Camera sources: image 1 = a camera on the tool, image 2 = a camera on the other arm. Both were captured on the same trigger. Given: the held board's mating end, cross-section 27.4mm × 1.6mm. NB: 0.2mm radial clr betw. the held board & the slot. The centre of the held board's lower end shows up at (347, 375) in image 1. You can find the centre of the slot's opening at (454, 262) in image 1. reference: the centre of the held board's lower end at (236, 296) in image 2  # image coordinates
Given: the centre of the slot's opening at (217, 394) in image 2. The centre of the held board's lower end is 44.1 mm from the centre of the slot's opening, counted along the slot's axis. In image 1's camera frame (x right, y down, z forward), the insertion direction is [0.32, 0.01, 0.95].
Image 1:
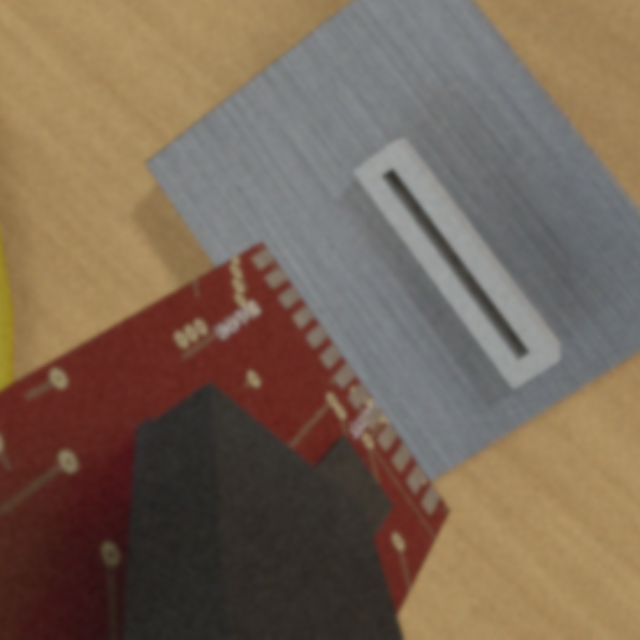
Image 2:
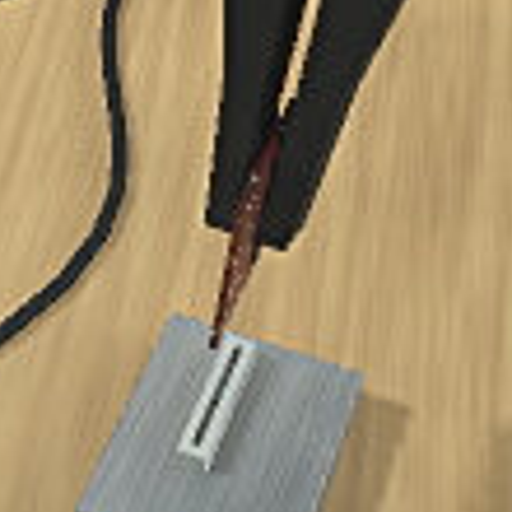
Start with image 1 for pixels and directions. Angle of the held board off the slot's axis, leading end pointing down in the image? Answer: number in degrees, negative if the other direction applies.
-5

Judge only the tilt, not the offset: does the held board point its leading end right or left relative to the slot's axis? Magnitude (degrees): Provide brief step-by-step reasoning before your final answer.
Leading end at (347, 375)
30 mm back along its center line: (199, 533)
If it were straight, that would be at (253, 501)
The difference has a component of 56.2 px left
At about 15.67 px/mm, that's 56.2 / 15.67 = 3.6 mm
Its back end leans asin(3.6 / 30) = 7° that way, so its leading end points right
Answer: right, 7°

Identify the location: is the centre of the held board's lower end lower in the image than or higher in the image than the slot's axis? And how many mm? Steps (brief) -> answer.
Leading end at (347, 375), slot at (454, 262)
Gap along the axis ≈ 44.1 mm
Pushed straight in, it lands at (414, 286)
Its miss has a component of 26.1 px down in the image
Scale that way ≈ 7.98 px/mm
Offset = 26.1 / 7.98 = 3.3 mm
Answer: lower, 3.3 mm

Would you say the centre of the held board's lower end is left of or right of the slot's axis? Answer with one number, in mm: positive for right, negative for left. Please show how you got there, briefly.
Leading end at (347, 375), slot at (454, 262)
Gap along the axis ≈ 44.1 mm
Pushed straight in, it lands at (414, 286)
Its miss has a component of 39.9 px left
Scale that way ≈ 8.12 px/mm
Offset = 39.9 / 8.12 = 4.9 mm
Answer: -4.9

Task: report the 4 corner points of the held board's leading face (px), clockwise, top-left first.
(250, 249), (263, 240), (451, 509), (436, 517)

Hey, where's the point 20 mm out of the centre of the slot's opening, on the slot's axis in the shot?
(435, 291)

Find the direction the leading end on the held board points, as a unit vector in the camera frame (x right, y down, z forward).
[0.43, -0.08, 0.90]

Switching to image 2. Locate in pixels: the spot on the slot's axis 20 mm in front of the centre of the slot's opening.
(214, 348)

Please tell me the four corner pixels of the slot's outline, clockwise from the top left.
(235, 345), (242, 348), (199, 446), (191, 443)

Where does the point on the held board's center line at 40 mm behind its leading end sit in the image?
(262, 181)

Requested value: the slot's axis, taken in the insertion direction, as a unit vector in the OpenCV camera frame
[0.05, 0.66, 0.75]

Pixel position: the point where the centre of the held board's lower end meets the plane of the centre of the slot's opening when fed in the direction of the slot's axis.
(240, 403)

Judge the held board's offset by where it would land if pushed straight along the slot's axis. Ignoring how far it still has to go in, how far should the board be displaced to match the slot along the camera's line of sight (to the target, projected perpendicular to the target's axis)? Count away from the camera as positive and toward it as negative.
+2.7 mm

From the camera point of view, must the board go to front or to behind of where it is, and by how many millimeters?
To behind, 2.7 mm
